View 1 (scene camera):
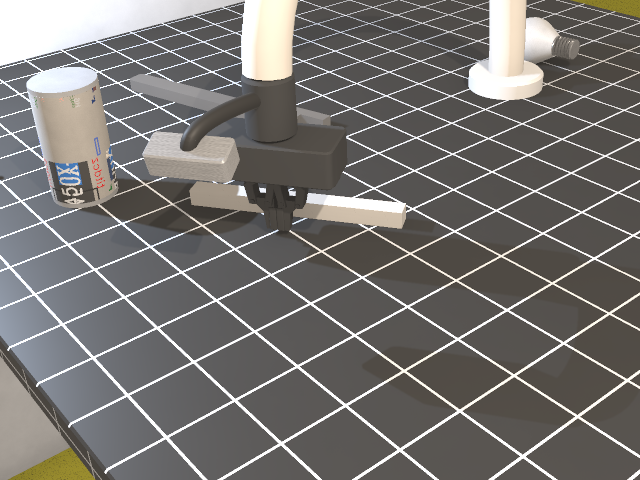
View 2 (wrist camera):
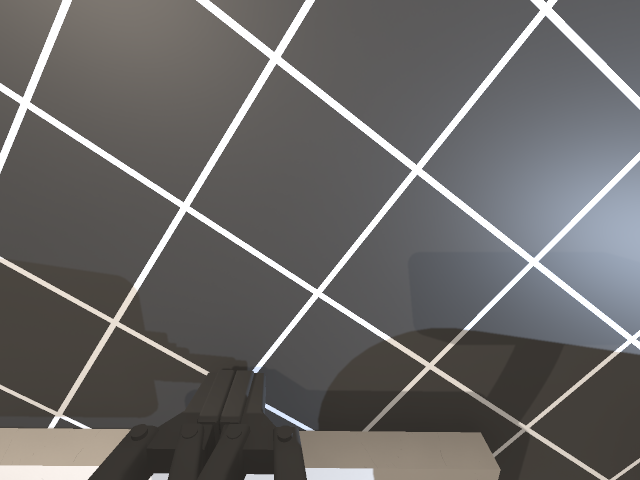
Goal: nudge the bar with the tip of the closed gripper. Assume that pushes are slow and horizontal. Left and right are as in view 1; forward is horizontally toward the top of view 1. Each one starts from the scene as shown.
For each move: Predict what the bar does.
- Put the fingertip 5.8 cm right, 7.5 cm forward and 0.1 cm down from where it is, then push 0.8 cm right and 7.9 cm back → It slides, and turns clockwise by about 20° (seen from above).
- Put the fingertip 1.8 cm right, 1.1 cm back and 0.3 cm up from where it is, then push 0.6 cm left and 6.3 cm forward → It slides along with almost no turn.
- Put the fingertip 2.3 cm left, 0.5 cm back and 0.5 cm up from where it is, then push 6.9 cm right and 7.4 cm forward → It slides along with almost no turn.
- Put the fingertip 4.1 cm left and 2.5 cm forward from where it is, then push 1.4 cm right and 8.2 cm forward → It slides, and turns clockwise by about 35° (seen from above).
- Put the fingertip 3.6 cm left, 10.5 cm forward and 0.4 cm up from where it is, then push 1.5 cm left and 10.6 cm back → It slides, and turns counterclockwise by about 35° (seen from above).
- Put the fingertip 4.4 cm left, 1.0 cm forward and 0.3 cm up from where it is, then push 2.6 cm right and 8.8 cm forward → It slides, and turns clockwise by about 30° (seen from above).
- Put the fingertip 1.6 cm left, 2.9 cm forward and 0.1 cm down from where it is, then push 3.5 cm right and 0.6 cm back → It slides along with almost no turn.
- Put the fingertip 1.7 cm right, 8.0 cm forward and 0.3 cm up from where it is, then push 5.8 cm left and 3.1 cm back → It slides, and turns counterclockwise by about 10° (seen from above).
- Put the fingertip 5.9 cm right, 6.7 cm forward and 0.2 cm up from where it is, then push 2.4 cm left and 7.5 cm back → It slides, and turns clockwise by about 30° (seen from above).
